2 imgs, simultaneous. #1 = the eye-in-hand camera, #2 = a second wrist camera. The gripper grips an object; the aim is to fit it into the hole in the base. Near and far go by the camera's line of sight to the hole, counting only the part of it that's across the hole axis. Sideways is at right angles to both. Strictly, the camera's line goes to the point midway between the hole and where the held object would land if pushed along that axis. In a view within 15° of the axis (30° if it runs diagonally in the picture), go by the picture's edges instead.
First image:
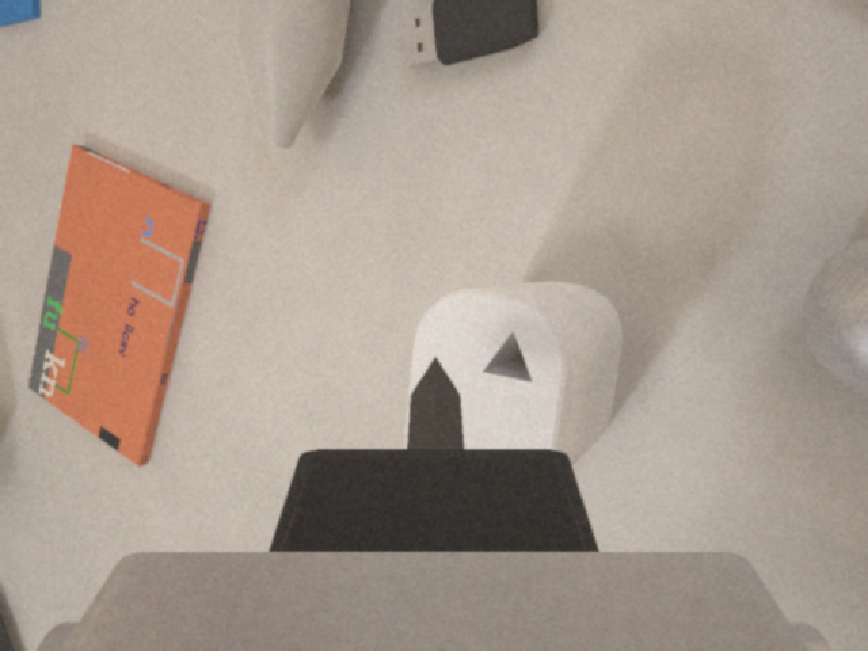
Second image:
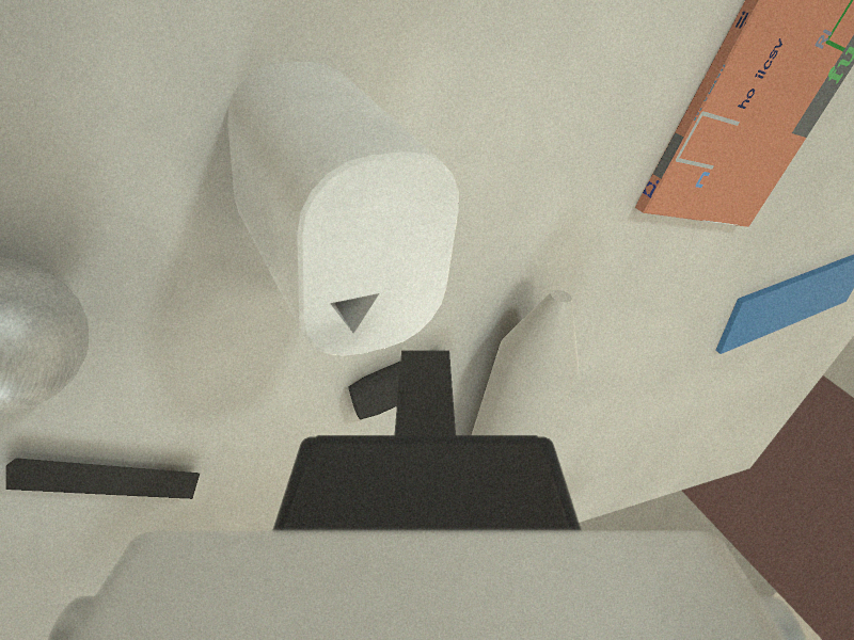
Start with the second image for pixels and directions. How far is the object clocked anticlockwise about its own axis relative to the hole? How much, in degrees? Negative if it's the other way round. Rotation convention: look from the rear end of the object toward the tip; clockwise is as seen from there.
3
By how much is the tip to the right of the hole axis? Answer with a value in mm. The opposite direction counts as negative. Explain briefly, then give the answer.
Tip at [425, 362], hole at [354, 310]
Gap along the axis ≈ 19.2 mm
Pushed straight in, it lands at [379, 298]
Its miss has a component of 27.5 px to the right
Scale that way ≈ 5.32 px/mm
Offset = 27.5 / 5.32 = 5.2 mm
Answer: 5.2
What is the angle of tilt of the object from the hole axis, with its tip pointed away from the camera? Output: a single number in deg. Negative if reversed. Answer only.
28
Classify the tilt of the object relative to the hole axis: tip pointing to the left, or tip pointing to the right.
right
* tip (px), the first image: [435, 382]
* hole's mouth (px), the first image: [509, 361]
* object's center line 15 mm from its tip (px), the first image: [435, 433]
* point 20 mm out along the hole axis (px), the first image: [463, 379]
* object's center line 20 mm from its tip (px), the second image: [425, 428]
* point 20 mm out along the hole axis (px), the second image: [399, 379]
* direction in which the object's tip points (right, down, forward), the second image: [0.00, -0.40, 0.92]
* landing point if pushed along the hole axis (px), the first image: [482, 364]
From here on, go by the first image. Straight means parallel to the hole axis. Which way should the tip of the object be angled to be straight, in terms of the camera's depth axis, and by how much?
Toward the camera, 18°
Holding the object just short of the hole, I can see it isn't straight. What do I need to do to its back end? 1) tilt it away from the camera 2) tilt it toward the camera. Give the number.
1
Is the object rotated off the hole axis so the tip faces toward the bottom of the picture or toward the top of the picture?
up
